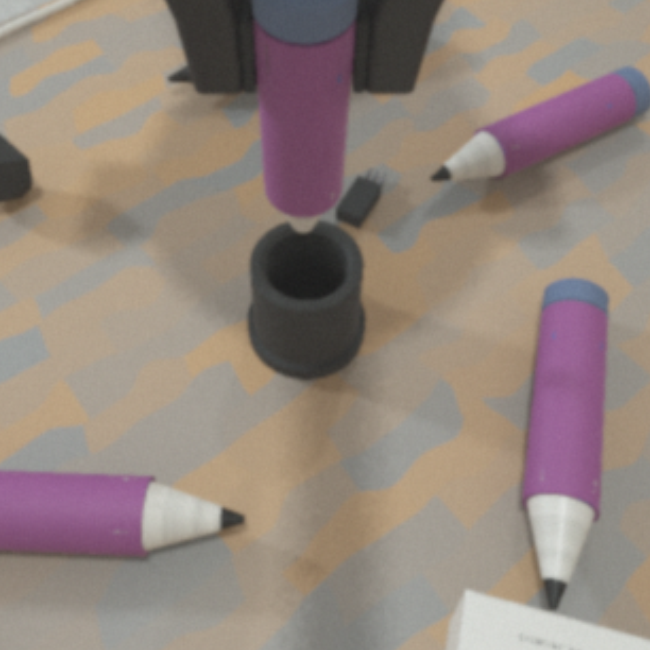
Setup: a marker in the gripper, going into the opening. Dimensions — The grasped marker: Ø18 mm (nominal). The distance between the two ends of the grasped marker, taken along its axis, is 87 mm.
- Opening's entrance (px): x=306, y=262
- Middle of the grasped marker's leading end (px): x=303, y=234
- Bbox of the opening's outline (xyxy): [264, 229, 348, 297]
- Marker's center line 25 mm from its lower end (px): x=303, y=179
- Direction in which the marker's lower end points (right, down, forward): [-0.01, 0.53, 0.85]
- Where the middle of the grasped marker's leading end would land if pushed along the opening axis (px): x=303, y=261
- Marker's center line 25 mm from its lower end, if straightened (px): x=302, y=168
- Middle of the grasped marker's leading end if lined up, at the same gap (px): x=306, y=235
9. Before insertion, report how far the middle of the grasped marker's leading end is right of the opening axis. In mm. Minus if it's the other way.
-1
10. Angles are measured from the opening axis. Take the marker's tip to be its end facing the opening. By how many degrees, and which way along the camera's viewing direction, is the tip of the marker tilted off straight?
7.4° away from the camera
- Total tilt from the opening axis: 7.4°
